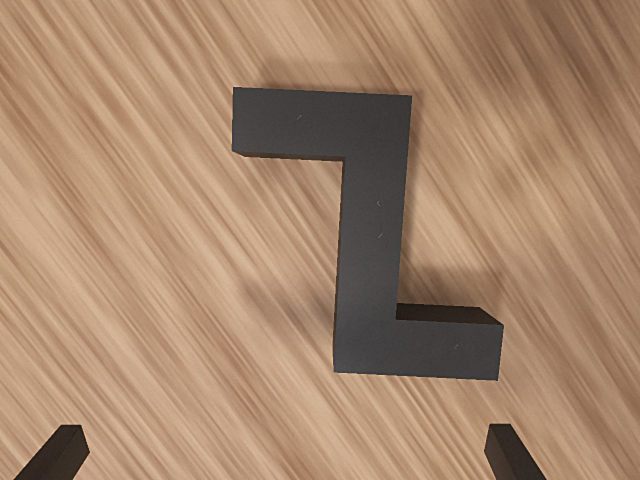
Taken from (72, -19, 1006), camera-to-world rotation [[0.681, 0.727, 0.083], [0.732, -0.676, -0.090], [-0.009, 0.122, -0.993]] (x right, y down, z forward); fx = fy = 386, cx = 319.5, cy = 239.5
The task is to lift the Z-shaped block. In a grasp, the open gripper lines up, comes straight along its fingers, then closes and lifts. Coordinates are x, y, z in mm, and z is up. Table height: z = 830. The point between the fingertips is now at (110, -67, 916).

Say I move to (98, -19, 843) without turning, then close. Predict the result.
It's held firmly, and lifts cleanly.
